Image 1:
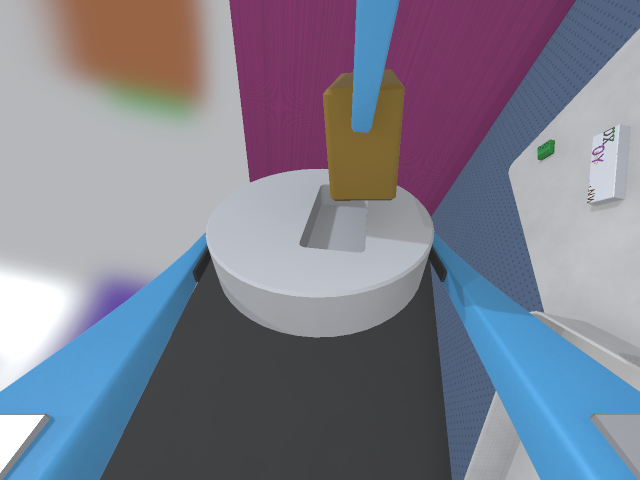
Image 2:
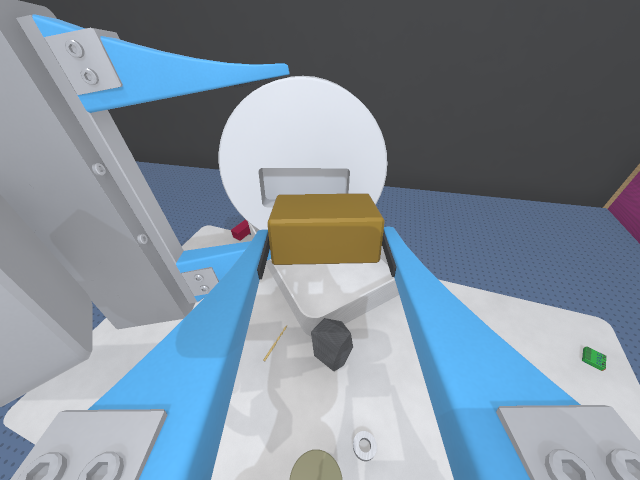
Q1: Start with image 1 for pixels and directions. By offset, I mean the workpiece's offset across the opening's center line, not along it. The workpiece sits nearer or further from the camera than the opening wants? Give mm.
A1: Further, 7.8 mm.

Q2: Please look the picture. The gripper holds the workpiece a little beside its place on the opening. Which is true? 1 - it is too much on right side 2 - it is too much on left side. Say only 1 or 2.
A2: 1

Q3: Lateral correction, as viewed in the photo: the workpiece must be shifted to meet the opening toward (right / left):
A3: Left

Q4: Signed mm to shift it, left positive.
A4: 7.2 mm

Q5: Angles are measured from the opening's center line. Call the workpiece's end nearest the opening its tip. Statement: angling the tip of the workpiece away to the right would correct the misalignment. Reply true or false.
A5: false

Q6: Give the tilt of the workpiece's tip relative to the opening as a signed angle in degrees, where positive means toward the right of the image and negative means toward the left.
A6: +5°
